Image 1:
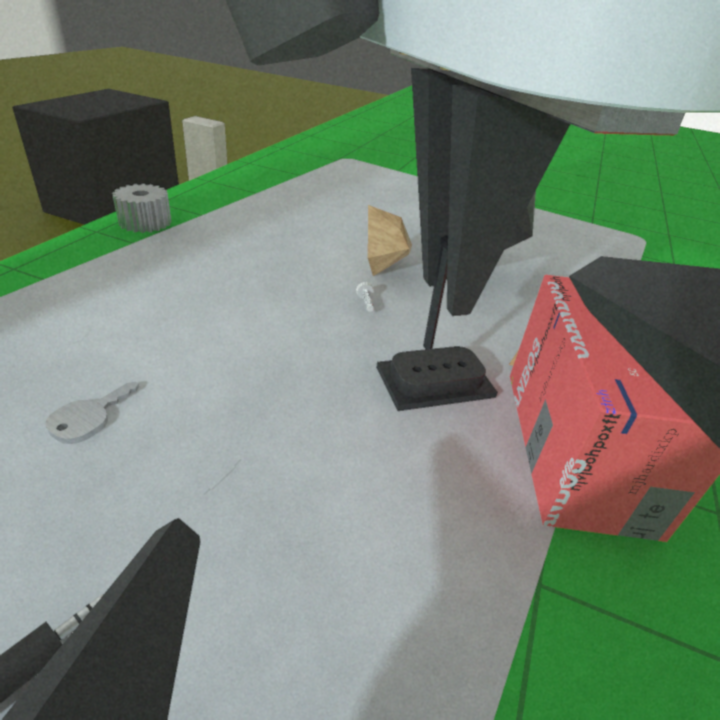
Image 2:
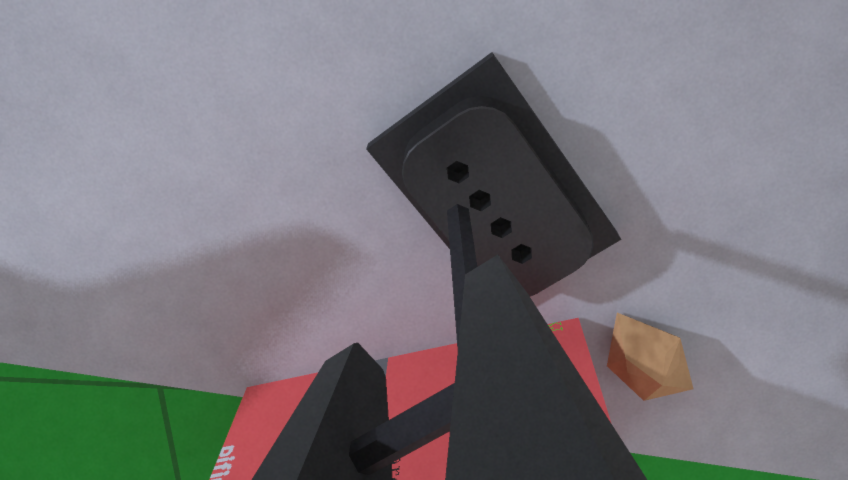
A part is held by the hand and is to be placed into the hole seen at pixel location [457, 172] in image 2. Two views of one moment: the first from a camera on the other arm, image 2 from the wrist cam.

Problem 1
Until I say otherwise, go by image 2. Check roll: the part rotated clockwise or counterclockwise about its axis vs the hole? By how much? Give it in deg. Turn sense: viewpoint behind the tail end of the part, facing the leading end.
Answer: 1° clockwise

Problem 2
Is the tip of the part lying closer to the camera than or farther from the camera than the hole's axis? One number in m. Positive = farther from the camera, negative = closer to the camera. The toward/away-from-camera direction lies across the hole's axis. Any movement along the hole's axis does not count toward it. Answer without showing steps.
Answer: +0.003

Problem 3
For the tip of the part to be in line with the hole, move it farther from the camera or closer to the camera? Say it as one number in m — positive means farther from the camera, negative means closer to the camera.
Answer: -0.003
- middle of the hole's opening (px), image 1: (417, 369)
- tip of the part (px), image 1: (427, 347)
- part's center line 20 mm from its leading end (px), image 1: (435, 306)
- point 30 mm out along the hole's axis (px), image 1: (428, 312)
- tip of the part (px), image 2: (458, 214)
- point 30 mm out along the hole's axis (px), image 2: (460, 246)
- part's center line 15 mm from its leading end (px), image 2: (462, 254)
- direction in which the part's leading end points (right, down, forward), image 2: [0.00, -0.45, 0.89]
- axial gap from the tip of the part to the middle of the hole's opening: 0.013 m
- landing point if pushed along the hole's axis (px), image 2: (457, 185)
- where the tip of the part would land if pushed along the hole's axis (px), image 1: (422, 371)
